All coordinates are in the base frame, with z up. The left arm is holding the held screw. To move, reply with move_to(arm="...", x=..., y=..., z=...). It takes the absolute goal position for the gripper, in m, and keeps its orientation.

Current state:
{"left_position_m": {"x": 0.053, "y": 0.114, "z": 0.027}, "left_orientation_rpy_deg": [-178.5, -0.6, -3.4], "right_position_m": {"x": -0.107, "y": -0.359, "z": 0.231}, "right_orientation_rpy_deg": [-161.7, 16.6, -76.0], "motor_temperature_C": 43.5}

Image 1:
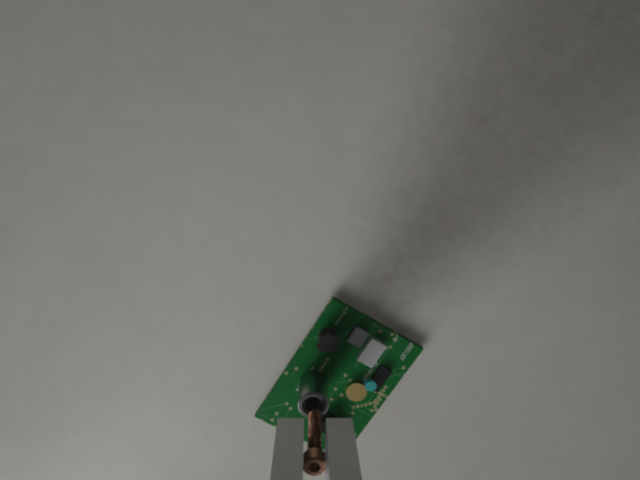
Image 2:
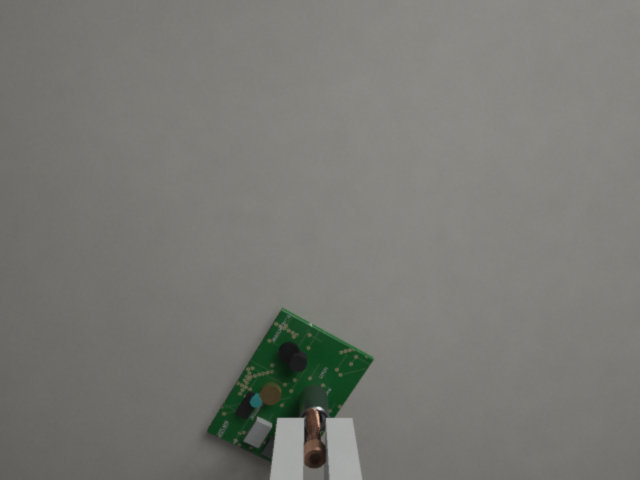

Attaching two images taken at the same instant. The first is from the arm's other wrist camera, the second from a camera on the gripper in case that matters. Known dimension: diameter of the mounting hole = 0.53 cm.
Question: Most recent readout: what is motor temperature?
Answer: 43.5 C
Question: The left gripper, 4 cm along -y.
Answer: move_to(arm="left", x=0.053, y=0.074, z=0.027)
